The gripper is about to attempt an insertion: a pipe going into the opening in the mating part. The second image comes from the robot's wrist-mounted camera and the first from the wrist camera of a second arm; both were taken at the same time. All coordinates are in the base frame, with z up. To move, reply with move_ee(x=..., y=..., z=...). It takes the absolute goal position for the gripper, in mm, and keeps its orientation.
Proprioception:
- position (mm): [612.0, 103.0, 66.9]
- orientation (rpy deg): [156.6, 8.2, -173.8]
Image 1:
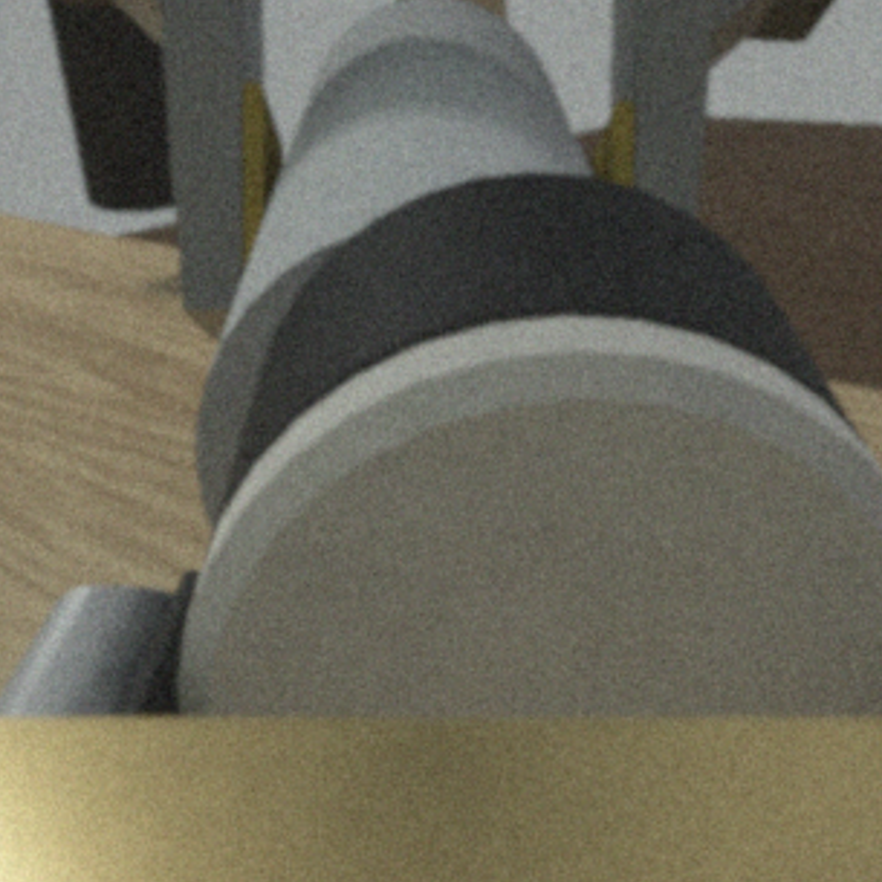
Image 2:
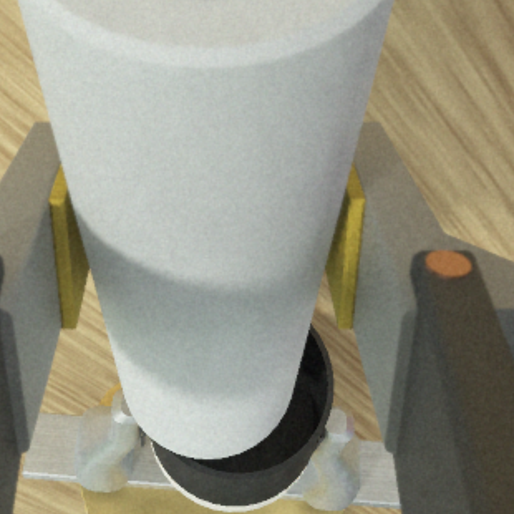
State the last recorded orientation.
[156.6, 8.2, -173.8]

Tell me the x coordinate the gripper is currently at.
612.0 mm
